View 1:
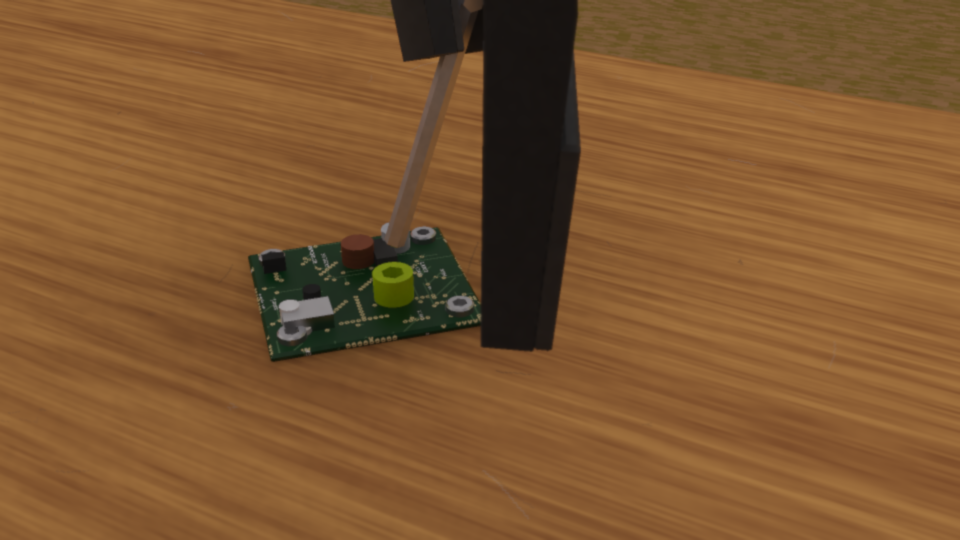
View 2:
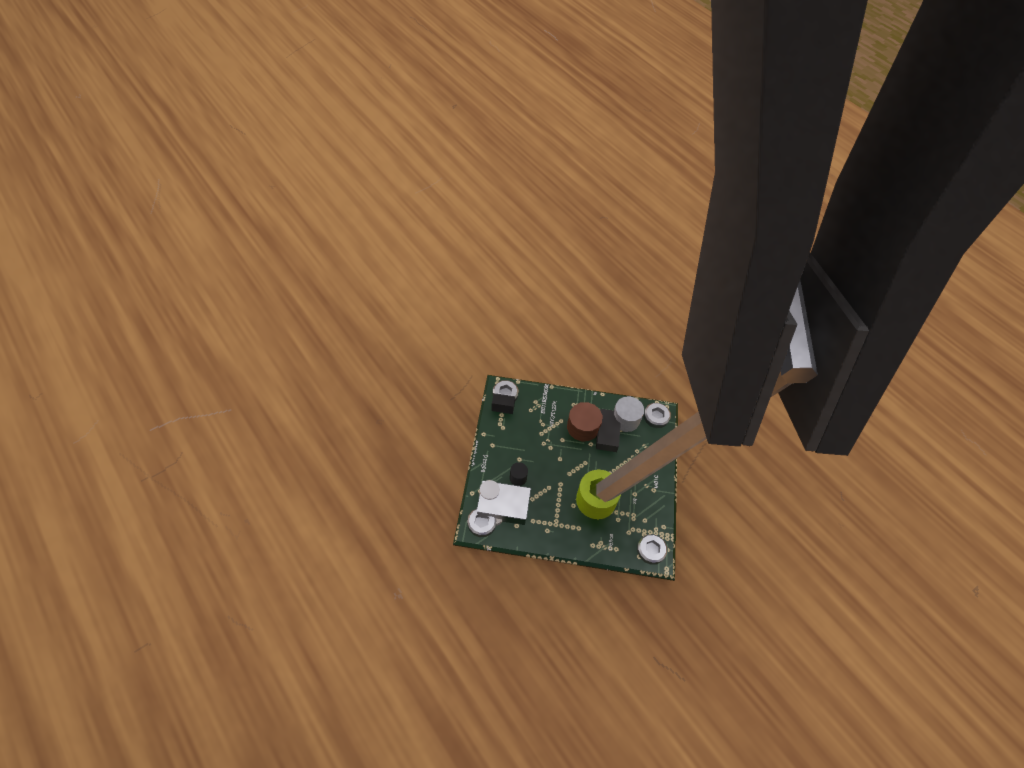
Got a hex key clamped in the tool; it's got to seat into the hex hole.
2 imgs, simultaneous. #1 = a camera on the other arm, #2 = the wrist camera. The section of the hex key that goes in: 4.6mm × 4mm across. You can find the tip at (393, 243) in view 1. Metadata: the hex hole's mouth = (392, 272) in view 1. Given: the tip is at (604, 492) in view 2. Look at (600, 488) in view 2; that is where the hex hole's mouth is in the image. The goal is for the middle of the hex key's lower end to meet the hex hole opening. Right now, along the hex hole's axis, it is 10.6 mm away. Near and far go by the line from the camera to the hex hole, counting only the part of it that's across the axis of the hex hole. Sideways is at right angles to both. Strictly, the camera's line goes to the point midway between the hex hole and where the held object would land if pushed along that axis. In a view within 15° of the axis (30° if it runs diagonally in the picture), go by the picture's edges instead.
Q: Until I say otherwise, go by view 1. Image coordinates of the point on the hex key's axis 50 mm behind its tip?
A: (461, 25)

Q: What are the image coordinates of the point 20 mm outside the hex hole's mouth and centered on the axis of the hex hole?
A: (387, 193)

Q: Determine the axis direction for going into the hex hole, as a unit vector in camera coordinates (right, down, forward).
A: [0.01, 0.85, 0.52]

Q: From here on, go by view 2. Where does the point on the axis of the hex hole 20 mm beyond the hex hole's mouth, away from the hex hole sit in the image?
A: (616, 446)

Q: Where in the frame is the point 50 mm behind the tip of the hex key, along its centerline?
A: (769, 380)

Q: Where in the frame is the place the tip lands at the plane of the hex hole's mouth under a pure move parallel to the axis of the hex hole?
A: (596, 511)

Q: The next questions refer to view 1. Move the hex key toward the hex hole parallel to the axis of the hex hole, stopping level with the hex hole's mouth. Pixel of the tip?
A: (396, 285)

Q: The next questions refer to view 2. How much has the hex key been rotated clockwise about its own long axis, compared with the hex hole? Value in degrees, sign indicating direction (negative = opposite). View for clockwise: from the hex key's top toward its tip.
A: -5

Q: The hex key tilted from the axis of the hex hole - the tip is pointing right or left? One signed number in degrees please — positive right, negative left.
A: -18

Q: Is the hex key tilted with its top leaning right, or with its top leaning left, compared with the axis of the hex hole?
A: Right

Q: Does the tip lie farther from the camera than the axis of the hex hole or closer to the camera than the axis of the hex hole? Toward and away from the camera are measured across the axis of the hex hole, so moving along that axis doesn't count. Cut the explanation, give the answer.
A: Closer

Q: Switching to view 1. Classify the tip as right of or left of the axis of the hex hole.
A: Right

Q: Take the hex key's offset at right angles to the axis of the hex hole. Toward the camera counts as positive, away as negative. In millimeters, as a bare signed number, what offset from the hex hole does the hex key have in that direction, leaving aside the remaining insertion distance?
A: 6

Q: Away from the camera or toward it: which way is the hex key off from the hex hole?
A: toward

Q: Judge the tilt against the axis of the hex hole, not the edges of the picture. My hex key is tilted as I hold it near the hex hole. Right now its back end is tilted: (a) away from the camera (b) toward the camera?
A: a

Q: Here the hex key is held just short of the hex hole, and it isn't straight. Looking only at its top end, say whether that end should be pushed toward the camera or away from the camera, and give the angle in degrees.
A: Toward the camera, 3°
